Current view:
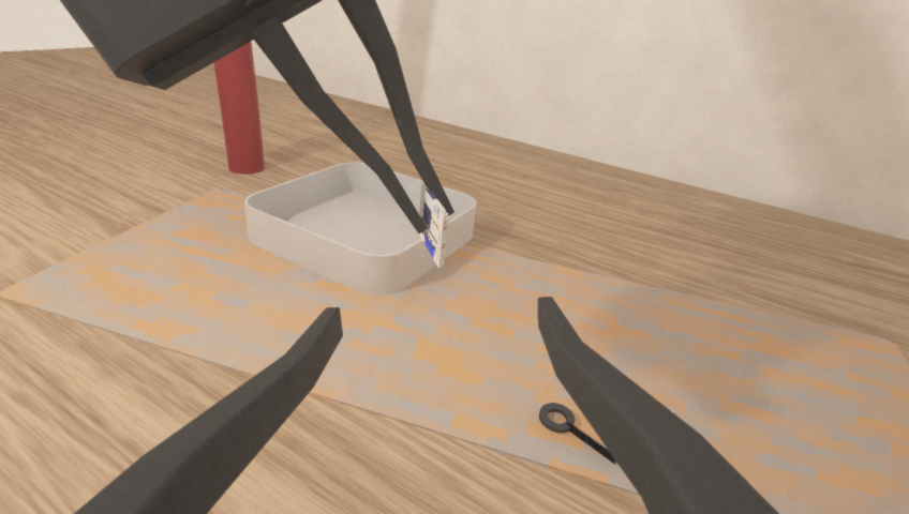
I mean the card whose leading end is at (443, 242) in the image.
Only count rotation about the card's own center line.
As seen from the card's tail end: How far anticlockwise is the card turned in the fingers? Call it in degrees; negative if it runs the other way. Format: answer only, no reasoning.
30

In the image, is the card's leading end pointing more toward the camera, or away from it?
Toward

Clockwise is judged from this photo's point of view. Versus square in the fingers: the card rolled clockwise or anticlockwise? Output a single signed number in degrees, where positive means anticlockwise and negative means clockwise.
-30

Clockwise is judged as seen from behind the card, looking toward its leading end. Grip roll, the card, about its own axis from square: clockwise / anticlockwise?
Anticlockwise
